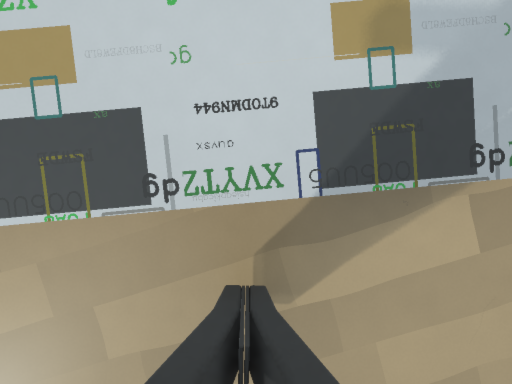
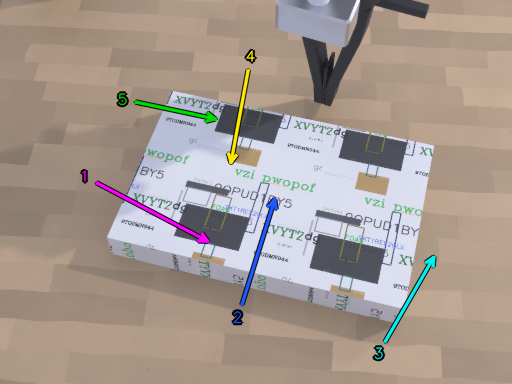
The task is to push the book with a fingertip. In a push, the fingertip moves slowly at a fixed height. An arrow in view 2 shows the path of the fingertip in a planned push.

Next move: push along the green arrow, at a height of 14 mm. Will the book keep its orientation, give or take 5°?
No.
